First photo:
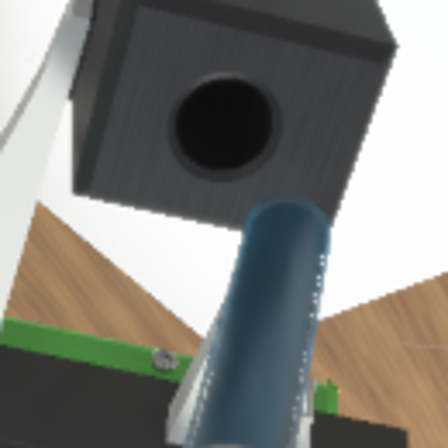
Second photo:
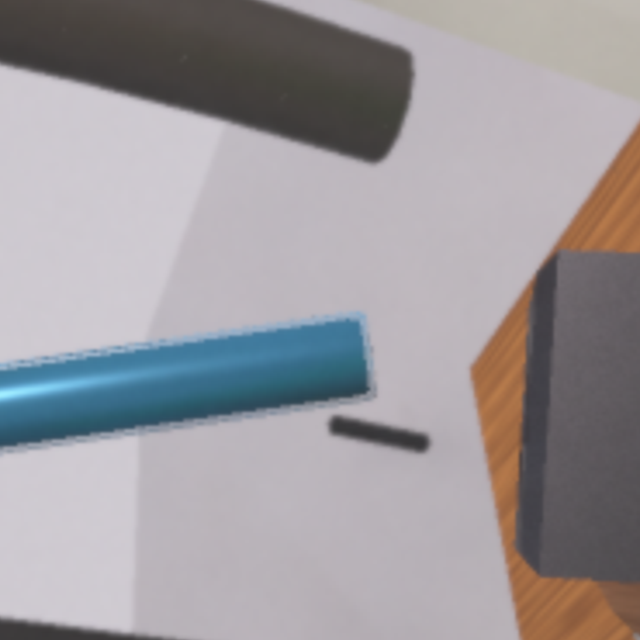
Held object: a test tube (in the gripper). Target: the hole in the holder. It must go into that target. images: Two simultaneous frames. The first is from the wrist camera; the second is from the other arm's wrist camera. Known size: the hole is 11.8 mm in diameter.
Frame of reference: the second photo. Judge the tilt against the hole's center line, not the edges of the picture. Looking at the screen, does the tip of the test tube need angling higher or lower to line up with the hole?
Lower
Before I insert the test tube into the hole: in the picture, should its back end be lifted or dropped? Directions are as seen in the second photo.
Lifted
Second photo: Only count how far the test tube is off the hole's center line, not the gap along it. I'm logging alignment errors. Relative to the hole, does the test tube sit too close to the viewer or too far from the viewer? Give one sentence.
It sits too close to the viewer.
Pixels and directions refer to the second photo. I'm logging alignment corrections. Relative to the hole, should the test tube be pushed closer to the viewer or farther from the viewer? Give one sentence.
It should be pushed farther from the viewer.
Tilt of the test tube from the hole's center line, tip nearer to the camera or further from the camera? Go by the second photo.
Further
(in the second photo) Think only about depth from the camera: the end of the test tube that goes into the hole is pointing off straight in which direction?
Away from the camera
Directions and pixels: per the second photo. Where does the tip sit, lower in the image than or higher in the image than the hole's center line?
Higher
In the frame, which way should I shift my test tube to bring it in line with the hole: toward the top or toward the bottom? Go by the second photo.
bottom
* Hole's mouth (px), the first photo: [224, 128]
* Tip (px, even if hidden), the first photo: [288, 231]
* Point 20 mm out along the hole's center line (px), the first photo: [238, 198]
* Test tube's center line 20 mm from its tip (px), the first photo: [269, 316]
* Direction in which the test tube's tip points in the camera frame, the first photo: [0.20, -0.59, 0.78]
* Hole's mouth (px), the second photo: [524, 429]
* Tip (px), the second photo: [371, 355]
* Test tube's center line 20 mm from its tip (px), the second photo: [194, 380]
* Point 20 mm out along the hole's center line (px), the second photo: [348, 420]
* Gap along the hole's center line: 17.4 mm
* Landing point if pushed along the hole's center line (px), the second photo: [528, 362]
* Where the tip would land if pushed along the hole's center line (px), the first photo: [272, 169]
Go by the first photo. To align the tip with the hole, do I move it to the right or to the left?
Left
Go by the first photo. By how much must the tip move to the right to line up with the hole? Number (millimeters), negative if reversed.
-4.5
